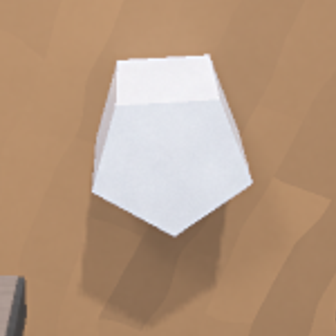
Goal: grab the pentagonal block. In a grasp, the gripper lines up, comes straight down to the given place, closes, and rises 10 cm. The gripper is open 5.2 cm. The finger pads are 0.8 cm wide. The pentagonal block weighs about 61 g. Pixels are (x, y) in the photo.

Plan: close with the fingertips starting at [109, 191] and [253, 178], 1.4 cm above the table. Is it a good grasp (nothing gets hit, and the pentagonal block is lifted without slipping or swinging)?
No.
